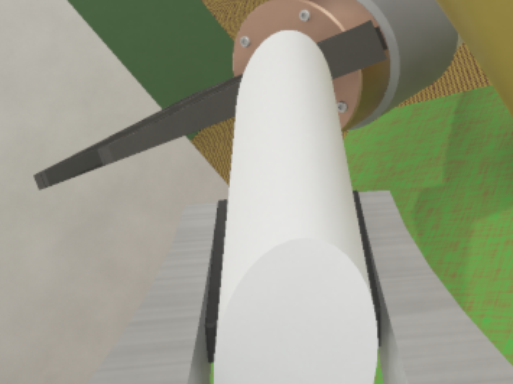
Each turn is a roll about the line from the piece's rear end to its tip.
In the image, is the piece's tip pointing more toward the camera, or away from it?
away

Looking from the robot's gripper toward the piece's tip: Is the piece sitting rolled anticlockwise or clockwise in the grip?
clockwise

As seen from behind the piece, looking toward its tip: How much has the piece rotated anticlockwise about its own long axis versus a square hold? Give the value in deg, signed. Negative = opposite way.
-5

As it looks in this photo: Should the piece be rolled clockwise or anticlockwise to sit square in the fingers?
anticlockwise

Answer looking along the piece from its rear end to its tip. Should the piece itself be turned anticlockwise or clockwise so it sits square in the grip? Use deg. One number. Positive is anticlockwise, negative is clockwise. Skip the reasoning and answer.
5
